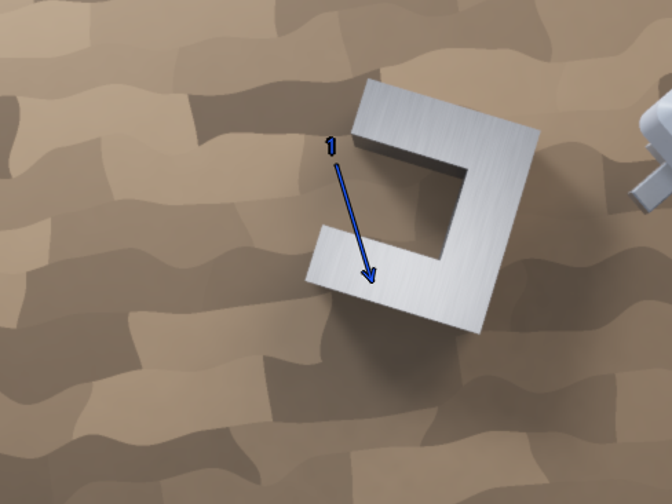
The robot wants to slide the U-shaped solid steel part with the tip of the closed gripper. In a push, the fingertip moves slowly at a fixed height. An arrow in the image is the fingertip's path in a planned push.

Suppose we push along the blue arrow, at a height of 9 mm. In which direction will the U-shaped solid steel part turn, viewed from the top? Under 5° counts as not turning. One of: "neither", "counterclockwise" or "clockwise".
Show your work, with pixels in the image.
The push goes from [336, 165] to [371, 281].
In the image, it goes mostly down.
The center of mass is at [434, 212].
The push's line passes left of the center of mass.
Pushing down, left of the center of mass, turns it counterclockwise.
Answer: counterclockwise
